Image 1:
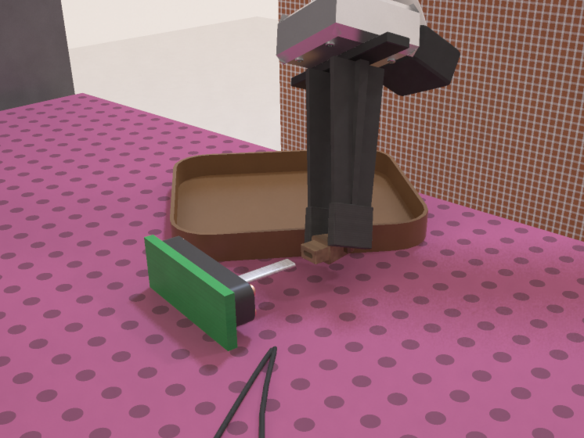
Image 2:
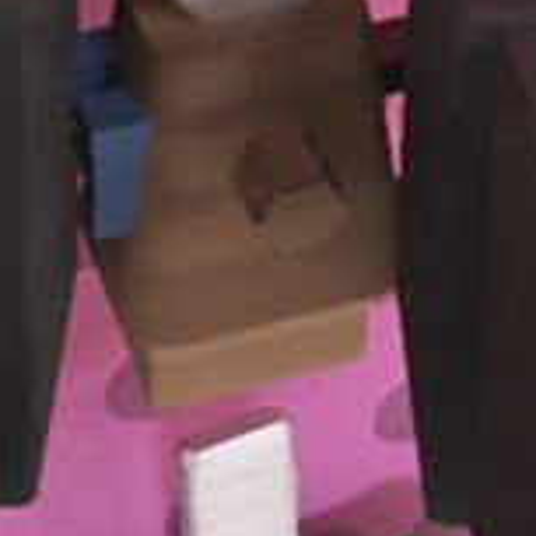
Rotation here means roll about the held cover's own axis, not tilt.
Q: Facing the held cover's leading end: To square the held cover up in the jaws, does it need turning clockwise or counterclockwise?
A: counterclockwise

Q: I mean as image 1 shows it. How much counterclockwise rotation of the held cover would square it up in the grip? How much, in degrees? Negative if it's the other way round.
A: 20.1

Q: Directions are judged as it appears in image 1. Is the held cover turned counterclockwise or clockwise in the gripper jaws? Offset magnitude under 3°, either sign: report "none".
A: clockwise

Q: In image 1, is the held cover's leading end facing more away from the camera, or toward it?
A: toward

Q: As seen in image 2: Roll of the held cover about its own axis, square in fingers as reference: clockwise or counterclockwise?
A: counterclockwise
